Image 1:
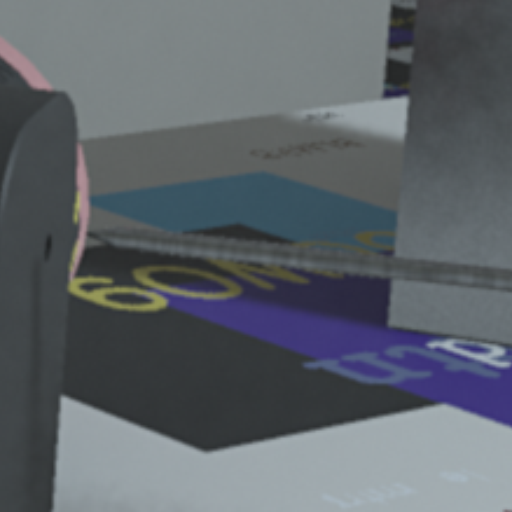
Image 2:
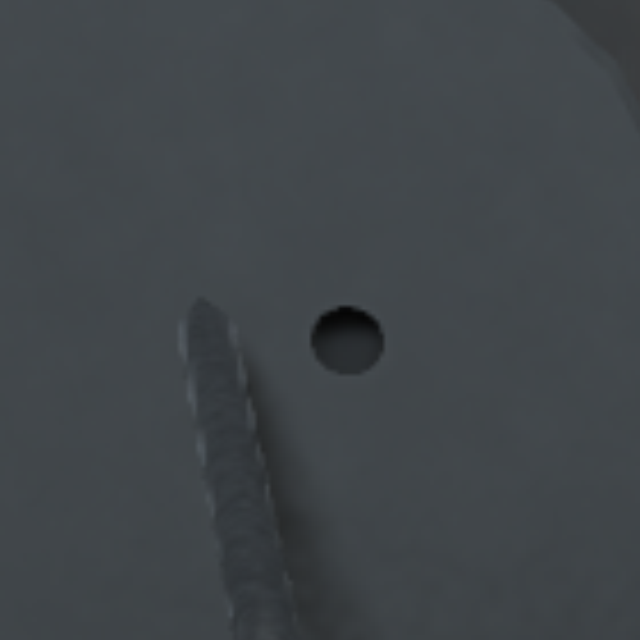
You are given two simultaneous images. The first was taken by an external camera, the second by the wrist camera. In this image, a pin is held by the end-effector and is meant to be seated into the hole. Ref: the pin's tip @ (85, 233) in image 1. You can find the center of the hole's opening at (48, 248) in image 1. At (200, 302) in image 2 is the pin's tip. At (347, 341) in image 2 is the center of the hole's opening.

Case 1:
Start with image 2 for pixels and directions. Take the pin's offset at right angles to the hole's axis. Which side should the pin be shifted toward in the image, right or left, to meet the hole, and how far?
Right, 5.3 mm
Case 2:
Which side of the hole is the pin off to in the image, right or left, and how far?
Left, 5.3 mm
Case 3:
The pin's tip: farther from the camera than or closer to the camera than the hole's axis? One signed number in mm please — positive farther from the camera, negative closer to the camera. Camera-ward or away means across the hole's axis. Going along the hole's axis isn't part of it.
-1.9
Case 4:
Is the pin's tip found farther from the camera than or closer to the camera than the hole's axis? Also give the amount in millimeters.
closer, 1.9 mm
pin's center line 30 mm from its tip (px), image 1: (427, 271)
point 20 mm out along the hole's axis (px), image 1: (267, 279)
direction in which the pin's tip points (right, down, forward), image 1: [-0.98, -0.09, 0.19]
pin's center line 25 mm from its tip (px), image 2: (261, 611)
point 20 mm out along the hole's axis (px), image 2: (306, 570)
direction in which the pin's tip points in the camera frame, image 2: [-0.17, -0.51, 0.85]
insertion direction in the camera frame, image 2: [0.00, -0.50, 0.87]
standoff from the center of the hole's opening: 4.3 mm
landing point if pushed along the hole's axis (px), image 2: (212, 258)
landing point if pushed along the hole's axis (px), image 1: (38, 227)
